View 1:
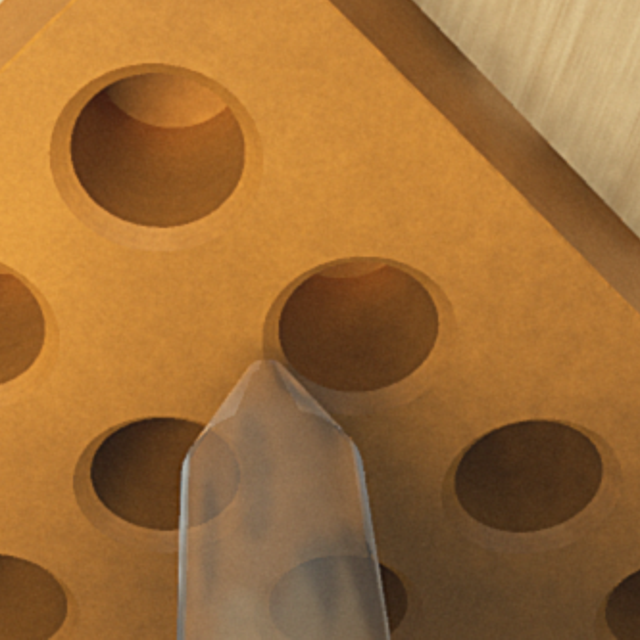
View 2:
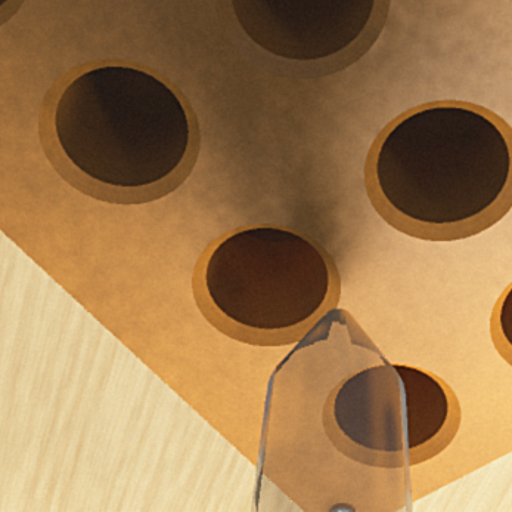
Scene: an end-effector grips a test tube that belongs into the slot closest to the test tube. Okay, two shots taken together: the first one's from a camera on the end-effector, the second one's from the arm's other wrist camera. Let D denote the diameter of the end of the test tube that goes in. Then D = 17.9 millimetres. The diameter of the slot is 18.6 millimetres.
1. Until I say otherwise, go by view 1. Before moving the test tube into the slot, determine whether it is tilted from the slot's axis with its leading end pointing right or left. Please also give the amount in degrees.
2° left
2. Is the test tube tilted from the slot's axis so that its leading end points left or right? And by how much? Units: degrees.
2° left
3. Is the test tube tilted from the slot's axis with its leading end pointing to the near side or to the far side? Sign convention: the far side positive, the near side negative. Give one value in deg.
-1
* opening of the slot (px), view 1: (359, 338)
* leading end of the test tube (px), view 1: (265, 375)
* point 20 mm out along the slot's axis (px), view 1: (375, 457)
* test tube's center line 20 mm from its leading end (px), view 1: (274, 507)
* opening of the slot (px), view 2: (266, 287)
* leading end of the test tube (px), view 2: (338, 320)
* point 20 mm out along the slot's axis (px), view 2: (256, 377)
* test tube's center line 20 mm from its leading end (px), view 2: (334, 419)
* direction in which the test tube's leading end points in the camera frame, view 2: [0.06, -0.46, 0.89]
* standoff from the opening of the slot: 6 mm
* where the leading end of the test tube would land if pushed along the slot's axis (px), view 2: (338, 294)
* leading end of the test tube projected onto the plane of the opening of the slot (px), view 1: (265, 339)
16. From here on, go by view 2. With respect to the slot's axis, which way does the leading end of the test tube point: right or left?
right
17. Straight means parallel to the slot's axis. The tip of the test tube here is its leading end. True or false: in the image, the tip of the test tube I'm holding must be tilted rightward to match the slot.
False
